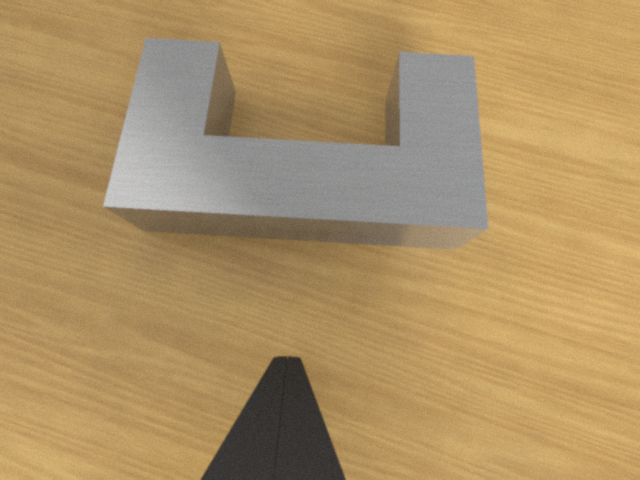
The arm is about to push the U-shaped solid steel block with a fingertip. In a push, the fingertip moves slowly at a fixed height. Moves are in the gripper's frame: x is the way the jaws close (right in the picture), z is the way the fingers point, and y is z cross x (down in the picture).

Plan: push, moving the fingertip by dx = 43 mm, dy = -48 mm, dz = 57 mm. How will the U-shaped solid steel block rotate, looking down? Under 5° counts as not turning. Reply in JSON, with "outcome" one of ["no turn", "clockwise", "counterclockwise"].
{"outcome": "counterclockwise"}

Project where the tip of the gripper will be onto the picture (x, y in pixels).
[398, 170]

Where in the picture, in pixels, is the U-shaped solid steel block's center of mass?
[302, 161]
